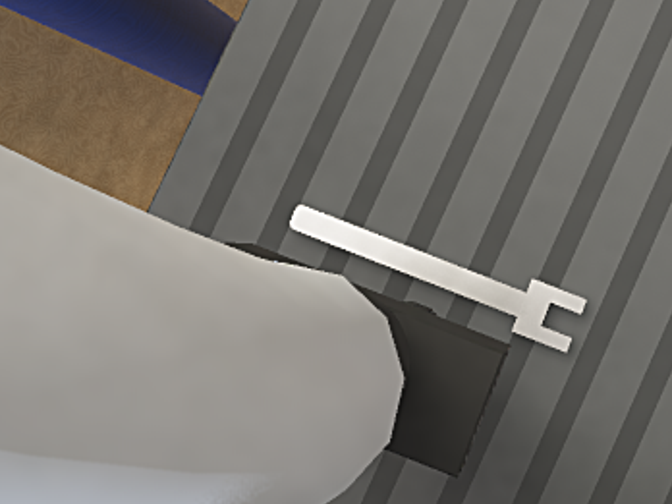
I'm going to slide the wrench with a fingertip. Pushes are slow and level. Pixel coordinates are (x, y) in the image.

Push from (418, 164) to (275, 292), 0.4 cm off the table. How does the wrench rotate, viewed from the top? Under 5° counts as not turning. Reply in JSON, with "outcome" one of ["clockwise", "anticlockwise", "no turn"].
{"outcome": "anticlockwise"}
